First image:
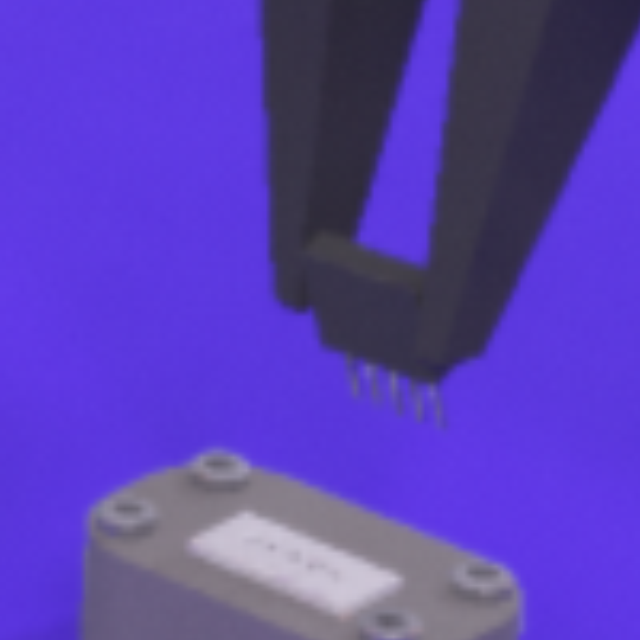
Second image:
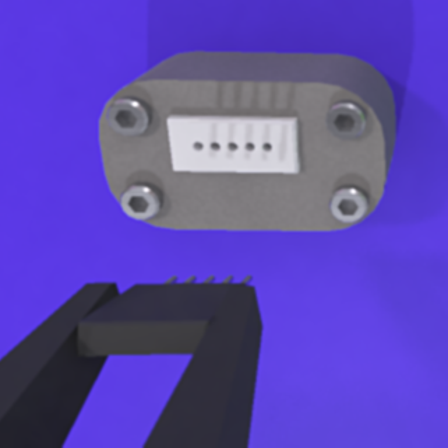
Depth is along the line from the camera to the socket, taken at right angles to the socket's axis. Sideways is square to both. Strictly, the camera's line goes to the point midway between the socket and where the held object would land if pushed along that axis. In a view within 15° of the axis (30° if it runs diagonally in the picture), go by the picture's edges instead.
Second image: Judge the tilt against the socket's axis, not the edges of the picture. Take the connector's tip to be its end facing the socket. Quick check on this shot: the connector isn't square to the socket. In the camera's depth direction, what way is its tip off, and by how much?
Away from the camera, 17°
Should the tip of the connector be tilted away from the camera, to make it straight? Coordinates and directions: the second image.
No
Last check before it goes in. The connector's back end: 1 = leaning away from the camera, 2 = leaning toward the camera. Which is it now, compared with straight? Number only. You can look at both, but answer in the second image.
2
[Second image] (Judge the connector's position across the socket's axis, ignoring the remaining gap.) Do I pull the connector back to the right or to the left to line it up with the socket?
left
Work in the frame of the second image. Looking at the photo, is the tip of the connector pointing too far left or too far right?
It's pointing too far right.
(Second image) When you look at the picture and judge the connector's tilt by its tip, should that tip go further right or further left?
The tip should go further left.
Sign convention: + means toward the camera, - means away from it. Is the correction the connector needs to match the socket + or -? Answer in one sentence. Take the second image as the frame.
The correction is +.
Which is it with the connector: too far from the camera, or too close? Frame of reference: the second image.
Too far from the camera, 12.3 mm.
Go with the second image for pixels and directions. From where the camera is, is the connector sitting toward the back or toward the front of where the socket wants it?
back
